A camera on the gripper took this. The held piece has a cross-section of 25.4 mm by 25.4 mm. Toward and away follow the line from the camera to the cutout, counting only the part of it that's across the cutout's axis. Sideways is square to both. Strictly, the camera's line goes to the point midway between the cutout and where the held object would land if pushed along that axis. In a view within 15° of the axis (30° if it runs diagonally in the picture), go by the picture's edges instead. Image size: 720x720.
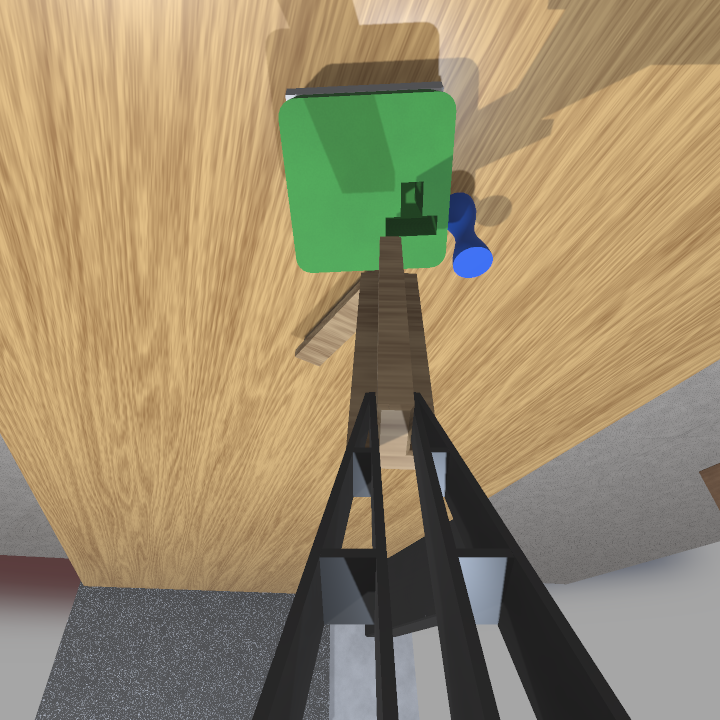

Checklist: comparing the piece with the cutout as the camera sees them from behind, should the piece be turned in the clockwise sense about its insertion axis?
No
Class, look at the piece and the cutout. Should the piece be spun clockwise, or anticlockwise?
anticlockwise
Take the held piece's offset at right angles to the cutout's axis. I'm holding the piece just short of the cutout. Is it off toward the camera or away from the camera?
It's off away from the camera.
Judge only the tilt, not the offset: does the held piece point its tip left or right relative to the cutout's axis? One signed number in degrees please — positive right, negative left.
5
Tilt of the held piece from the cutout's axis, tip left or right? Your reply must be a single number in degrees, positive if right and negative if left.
5
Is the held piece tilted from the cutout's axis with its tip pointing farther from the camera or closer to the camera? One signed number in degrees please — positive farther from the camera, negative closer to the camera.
-4
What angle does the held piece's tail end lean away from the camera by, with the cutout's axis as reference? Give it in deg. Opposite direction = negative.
4
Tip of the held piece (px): [389, 262]
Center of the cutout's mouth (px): [411, 209]
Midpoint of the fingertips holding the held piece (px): [392, 405]
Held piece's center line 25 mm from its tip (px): [389, 290]
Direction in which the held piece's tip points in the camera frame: [0.04, -0.63, 0.78]
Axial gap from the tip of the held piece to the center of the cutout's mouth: 46.6 mm
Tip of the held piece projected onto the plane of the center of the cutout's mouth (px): [382, 230]
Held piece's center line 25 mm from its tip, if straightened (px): [393, 285]
